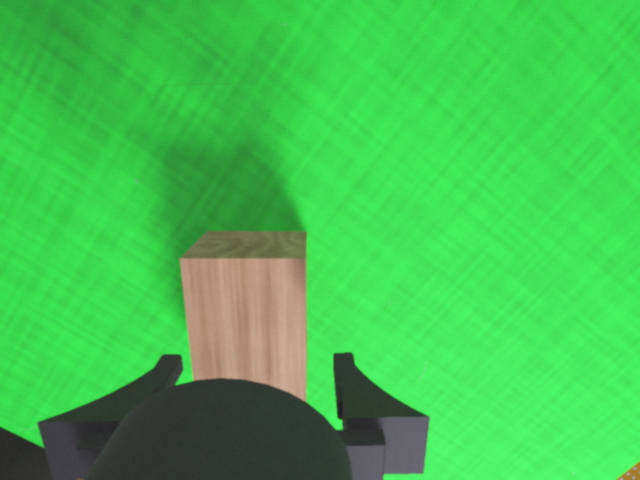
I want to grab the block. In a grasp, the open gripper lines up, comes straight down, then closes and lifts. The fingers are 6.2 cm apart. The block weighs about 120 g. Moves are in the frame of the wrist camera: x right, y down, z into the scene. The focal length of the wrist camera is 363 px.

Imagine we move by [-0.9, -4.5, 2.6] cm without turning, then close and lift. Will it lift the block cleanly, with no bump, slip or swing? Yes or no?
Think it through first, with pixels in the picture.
Open fingertips: [183, 250] and [311, 250]
Their height above the table: 2.6 cm
Way in: clear.
The fingers overlap it by 1.8 cm from their tips.
Width at the pads: 5.4 cm
Once gripped, the pads press on it head-on.
Weight: about 120 g
Center of mass: [254, 321], 4.3 cm horizontally from the middle of where it's gripped
The pads can hold that.
Answer: Yes
